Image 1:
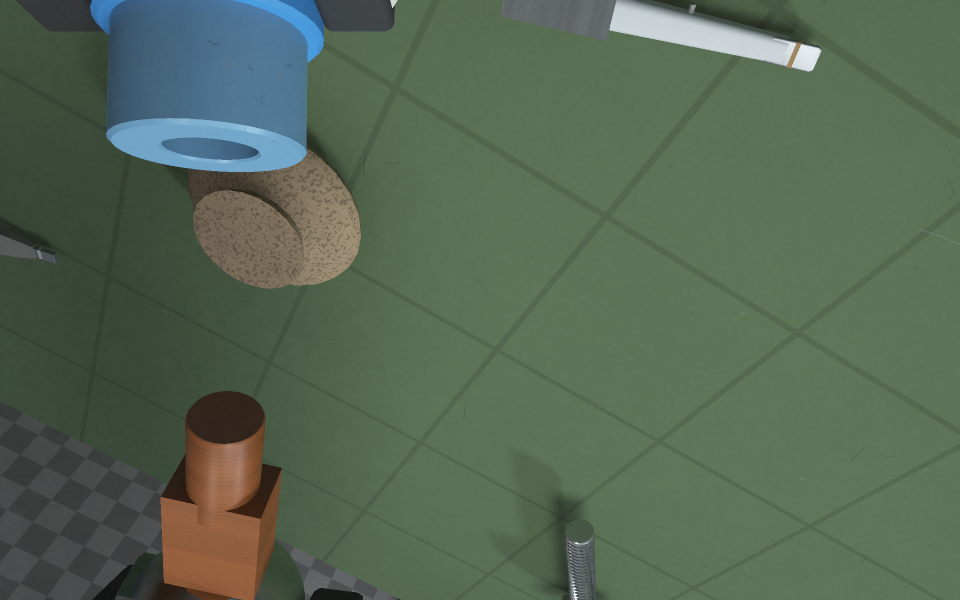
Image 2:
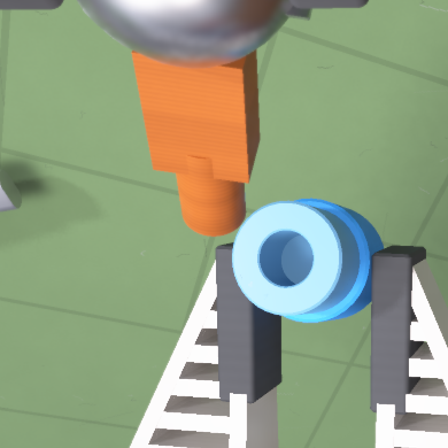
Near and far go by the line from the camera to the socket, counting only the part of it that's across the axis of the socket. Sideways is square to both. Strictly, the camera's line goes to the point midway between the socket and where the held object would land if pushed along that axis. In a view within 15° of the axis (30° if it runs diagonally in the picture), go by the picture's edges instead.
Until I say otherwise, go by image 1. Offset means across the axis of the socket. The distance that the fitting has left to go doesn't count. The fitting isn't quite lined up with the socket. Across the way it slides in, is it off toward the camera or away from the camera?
away
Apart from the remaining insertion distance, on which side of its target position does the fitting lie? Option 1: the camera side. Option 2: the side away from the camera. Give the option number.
2
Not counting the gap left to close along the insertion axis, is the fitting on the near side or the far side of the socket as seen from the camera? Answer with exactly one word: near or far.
far
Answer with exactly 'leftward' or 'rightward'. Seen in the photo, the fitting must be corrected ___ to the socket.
leftward
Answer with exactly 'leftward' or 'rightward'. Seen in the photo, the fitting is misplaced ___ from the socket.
rightward
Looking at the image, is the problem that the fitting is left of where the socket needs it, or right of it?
It's right of it.
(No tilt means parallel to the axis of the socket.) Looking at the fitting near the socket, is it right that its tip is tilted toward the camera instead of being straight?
Yes
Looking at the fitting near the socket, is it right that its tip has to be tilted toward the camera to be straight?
No
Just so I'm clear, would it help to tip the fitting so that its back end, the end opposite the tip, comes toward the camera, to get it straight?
Yes
